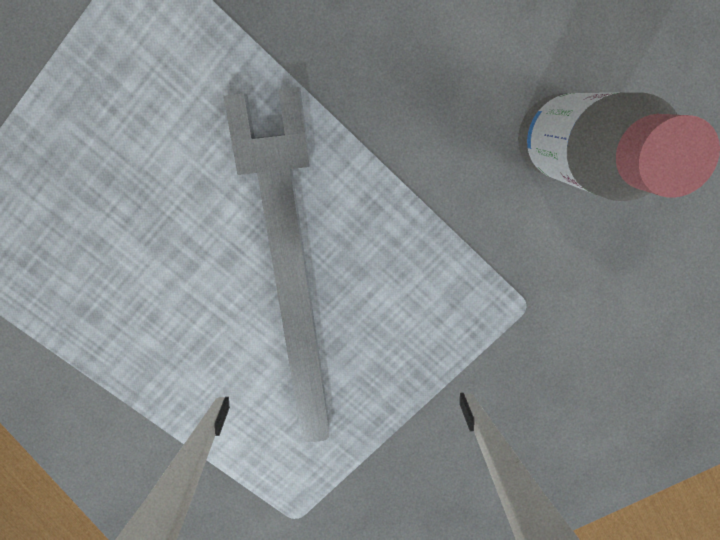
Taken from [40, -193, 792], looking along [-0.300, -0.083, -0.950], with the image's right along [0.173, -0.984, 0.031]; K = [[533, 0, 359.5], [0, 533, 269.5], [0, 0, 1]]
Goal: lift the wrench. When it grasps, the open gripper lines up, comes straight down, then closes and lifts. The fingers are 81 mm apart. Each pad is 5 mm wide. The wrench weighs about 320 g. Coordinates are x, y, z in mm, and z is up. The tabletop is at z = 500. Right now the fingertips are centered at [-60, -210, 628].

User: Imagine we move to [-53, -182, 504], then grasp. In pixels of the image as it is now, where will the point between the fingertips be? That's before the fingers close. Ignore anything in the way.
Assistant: [296, 263]

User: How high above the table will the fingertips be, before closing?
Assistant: 4 mm

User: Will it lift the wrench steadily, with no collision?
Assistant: Yes.

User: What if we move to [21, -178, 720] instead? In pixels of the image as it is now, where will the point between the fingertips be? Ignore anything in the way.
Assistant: [214, 220]

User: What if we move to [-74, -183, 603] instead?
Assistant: [270, 387]

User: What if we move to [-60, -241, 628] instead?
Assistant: [431, 411]

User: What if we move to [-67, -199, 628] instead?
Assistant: [309, 411]
